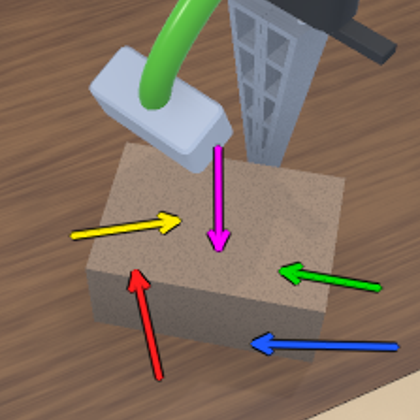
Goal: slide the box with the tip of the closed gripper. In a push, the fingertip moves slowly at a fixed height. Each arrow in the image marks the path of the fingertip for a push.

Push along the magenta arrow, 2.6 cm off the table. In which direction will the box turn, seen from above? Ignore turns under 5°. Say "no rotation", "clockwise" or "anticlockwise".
no rotation

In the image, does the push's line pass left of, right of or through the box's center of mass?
Through it

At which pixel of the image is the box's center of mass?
(218, 250)

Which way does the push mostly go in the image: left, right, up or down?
down

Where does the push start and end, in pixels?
From (218, 148) to (218, 248)
